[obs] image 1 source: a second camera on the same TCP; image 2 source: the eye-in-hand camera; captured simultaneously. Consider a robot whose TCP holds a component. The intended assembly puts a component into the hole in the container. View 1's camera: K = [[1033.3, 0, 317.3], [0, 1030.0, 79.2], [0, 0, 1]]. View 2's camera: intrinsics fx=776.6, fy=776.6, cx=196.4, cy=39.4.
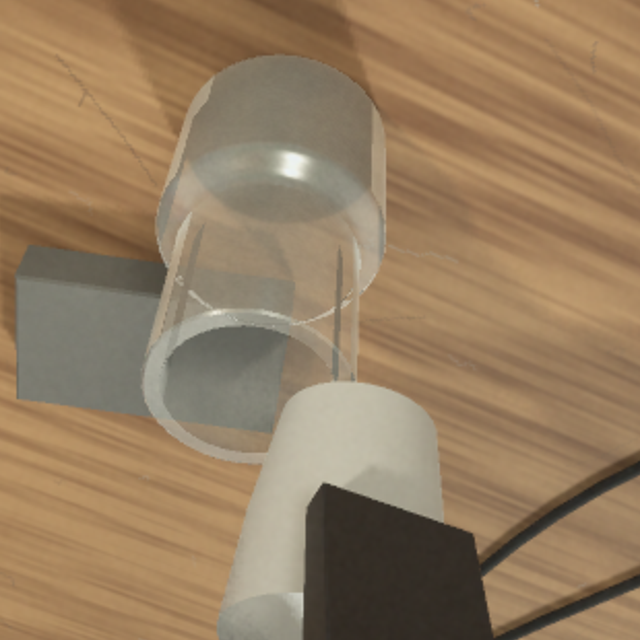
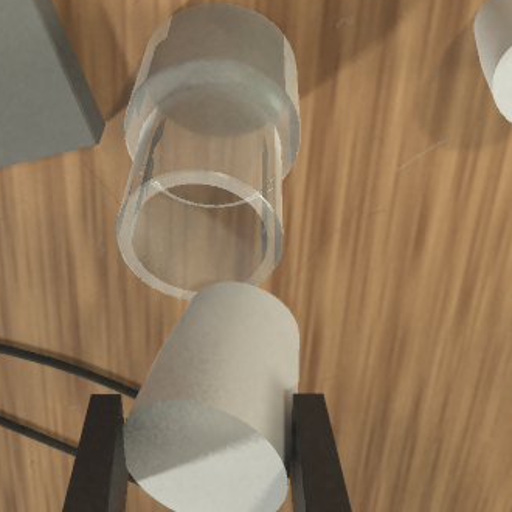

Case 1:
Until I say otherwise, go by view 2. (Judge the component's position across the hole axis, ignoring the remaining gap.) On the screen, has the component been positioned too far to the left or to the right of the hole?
It has been positioned too far to the right.

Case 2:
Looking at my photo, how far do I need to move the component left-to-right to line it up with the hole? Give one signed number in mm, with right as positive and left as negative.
-9.2 mm

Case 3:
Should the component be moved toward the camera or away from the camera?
toward the camera

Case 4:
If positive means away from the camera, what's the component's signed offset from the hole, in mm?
+13.1 mm

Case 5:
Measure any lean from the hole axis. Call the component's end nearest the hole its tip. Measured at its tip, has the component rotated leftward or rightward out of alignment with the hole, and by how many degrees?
Rightward, 11°
